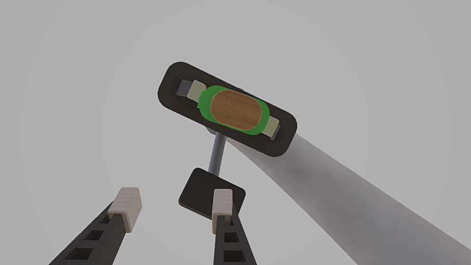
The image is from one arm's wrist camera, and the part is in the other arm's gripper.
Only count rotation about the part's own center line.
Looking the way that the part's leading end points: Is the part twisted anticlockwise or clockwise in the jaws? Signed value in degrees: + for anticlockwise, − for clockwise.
-6
